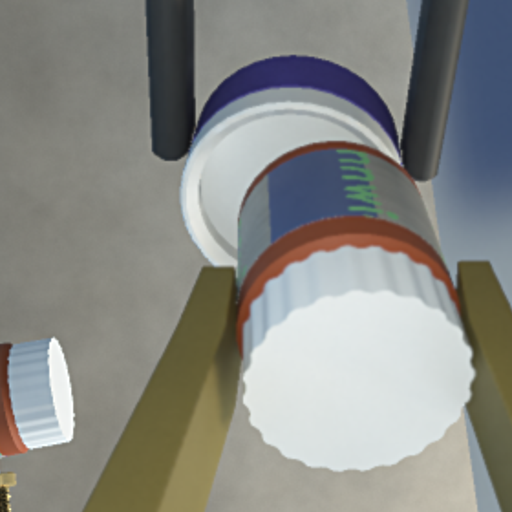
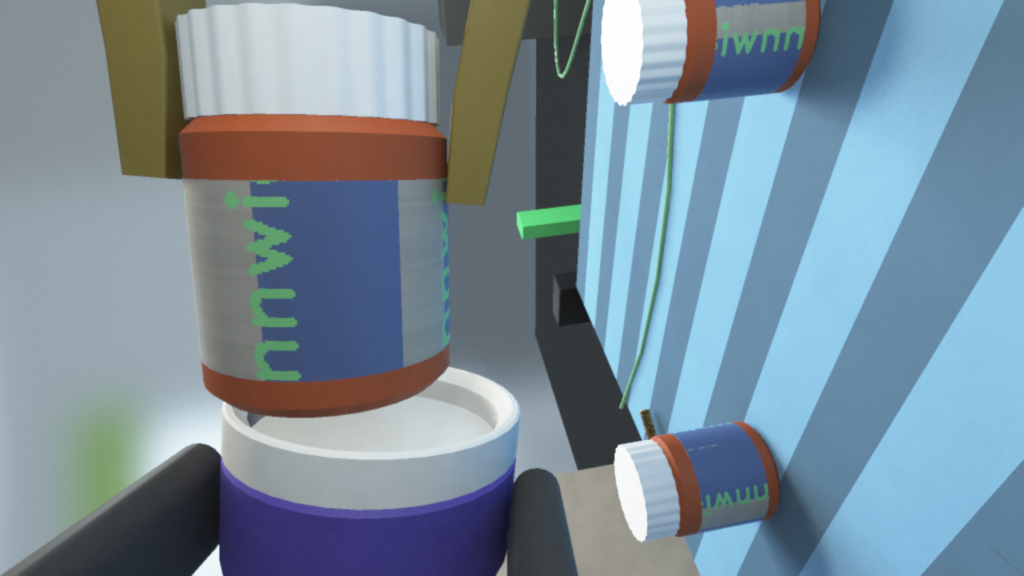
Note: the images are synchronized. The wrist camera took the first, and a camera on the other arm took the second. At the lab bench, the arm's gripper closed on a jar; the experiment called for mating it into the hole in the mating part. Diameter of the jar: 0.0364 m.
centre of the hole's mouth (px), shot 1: (294, 206)
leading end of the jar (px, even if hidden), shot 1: (331, 222)
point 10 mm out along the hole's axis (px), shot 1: (292, 234)
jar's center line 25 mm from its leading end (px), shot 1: (344, 292)
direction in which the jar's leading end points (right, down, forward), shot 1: [-0.15, -0.54, 0.83]
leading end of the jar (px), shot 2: (334, 375)
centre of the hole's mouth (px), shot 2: (379, 396)
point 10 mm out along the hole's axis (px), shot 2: (382, 333)
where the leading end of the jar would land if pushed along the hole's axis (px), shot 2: (333, 389)
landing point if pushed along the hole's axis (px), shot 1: (331, 216)
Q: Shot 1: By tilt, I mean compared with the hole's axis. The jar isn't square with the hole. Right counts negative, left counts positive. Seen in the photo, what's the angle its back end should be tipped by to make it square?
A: 4.8°
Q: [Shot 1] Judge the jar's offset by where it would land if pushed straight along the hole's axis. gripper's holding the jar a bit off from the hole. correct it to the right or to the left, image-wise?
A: to the left
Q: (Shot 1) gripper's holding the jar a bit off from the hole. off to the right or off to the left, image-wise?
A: to the right
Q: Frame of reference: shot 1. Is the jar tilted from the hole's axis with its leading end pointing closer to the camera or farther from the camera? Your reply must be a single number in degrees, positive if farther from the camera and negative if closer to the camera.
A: 3.3
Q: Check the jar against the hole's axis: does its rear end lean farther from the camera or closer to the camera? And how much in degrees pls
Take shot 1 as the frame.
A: 3.3° closer
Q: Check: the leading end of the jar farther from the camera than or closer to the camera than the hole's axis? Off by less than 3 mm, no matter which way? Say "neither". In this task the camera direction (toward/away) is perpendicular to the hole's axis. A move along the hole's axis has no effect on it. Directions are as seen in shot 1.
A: neither
